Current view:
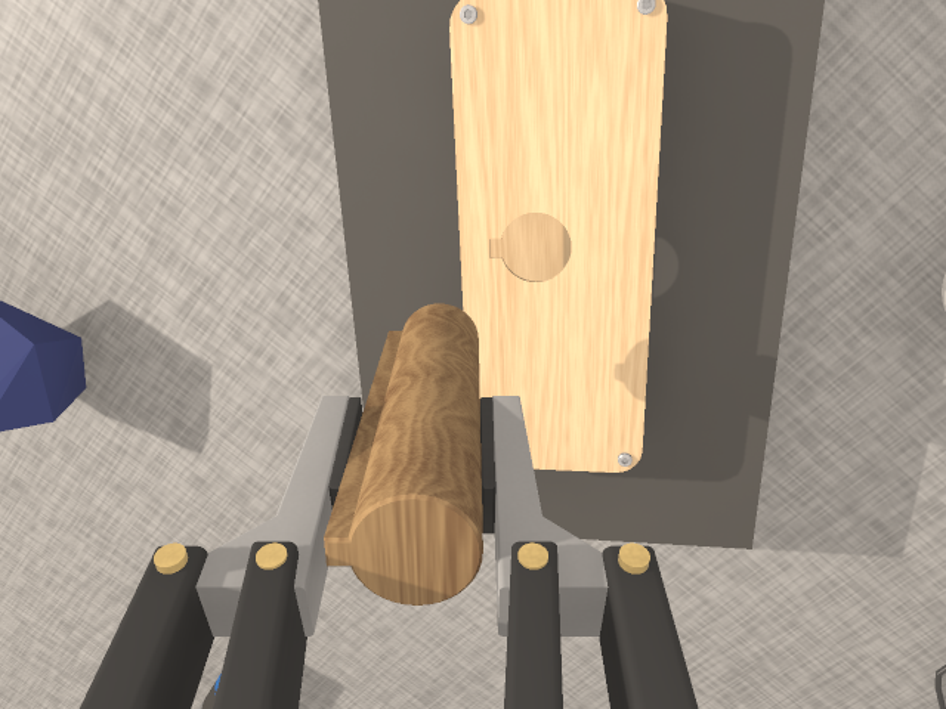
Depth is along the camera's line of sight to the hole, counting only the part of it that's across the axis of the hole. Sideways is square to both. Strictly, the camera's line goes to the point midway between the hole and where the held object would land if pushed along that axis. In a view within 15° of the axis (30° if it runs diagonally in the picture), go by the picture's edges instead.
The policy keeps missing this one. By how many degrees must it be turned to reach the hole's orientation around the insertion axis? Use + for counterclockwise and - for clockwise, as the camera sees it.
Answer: 2.4°
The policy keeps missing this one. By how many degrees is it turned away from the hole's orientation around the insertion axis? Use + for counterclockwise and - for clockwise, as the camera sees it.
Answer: -2.4°
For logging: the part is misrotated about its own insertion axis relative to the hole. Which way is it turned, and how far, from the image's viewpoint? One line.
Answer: clockwise 2.4 degrees
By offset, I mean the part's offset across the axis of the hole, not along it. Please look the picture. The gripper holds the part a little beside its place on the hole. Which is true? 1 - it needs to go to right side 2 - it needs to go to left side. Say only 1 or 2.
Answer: 1
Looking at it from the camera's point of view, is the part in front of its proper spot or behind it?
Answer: behind
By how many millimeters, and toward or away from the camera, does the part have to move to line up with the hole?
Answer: 24.7 mm toward the camera.
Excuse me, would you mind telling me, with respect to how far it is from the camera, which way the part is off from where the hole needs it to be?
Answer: Too far from the camera
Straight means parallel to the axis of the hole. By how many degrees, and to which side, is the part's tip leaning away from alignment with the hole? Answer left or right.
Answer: 8.0 degrees, left
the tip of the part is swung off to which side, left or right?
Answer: left
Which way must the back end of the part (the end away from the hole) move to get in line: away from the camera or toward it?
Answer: Away from the camera
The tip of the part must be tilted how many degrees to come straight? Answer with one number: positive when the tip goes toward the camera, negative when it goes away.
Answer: +3.4°
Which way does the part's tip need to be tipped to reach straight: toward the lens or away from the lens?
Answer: Toward the lens, by 3.4°.
